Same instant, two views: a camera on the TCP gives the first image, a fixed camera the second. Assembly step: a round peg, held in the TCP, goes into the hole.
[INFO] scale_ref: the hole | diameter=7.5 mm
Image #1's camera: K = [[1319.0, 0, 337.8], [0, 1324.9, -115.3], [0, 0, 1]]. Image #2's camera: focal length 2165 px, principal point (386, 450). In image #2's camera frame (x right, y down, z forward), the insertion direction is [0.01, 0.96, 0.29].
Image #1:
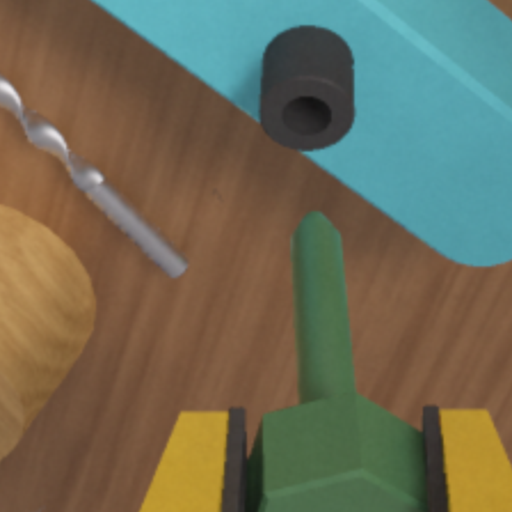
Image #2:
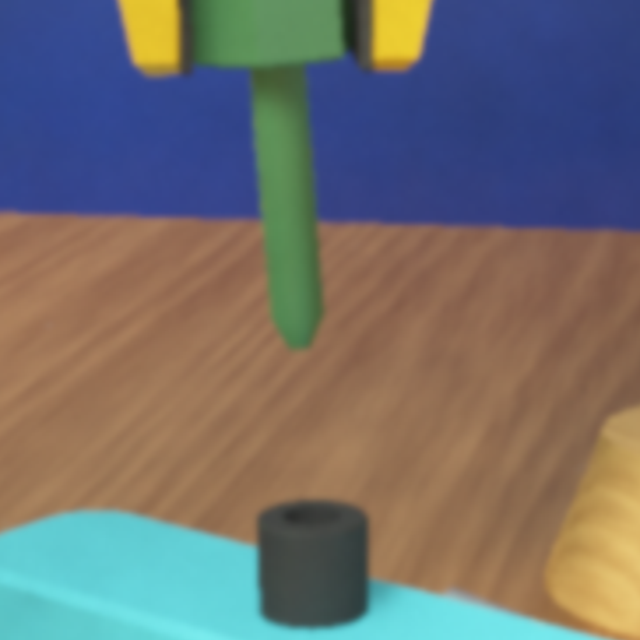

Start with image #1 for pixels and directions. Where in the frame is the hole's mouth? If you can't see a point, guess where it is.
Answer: (306, 115)
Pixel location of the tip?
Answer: (313, 219)
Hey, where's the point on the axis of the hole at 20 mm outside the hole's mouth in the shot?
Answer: (305, 211)
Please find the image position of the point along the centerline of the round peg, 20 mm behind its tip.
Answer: (322, 337)
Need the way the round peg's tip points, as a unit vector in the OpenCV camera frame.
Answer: [-0.07, -0.49, 0.87]
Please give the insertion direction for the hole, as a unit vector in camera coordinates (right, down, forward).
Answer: [-0.01, -0.50, 0.87]
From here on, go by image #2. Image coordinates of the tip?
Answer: (300, 347)
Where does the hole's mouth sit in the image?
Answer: (312, 515)
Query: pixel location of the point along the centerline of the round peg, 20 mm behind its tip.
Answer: (287, 188)
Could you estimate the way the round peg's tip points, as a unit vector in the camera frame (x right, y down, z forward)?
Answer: [0.07, 0.95, 0.30]
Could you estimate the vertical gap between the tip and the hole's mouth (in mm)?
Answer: 22.5
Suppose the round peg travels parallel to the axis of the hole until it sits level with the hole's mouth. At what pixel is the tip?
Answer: (303, 518)
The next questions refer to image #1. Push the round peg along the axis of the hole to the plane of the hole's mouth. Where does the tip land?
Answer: (315, 110)
